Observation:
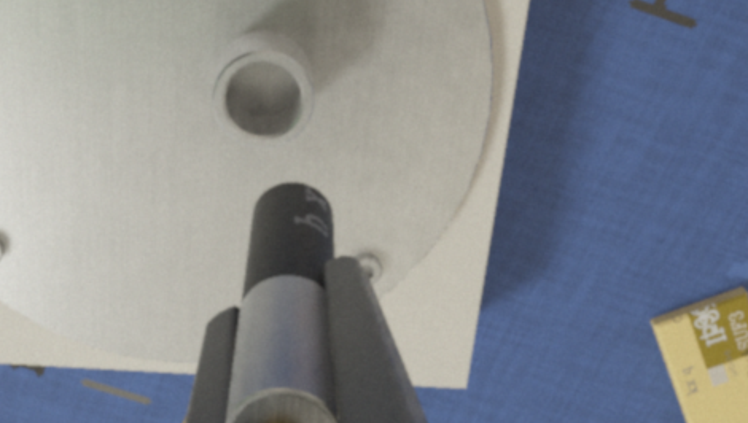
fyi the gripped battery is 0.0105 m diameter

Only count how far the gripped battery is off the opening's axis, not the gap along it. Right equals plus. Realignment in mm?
-3.9 mm

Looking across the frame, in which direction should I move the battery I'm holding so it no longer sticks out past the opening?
To the left.

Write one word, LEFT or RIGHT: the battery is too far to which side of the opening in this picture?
RIGHT

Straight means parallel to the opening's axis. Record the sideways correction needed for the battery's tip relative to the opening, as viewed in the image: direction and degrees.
Left, 3°

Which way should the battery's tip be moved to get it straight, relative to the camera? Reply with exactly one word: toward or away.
away

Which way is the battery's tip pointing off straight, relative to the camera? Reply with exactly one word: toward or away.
toward

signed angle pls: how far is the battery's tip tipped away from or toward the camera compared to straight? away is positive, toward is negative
-2°

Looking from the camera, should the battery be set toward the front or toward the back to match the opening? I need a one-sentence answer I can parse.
It should be set toward the front.

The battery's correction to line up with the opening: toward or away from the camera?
Toward

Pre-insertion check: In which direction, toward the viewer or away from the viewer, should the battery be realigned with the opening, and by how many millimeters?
Toward the viewer, 1.1 mm
